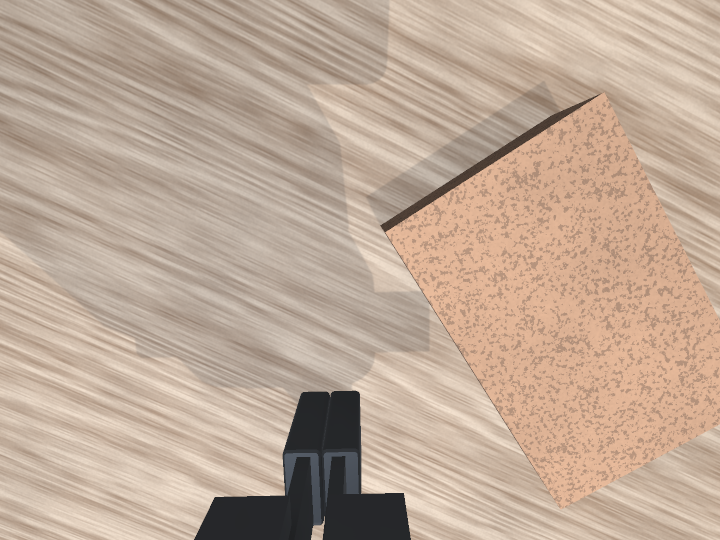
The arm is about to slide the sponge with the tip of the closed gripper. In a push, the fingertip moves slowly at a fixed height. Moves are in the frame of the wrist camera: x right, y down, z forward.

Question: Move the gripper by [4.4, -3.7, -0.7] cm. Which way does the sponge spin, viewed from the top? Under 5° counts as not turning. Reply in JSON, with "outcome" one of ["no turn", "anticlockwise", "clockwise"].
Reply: {"outcome": "clockwise"}

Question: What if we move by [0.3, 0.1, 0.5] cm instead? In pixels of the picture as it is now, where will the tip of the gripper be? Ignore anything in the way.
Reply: [343, 417]

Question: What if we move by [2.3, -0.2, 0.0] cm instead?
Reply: [408, 413]
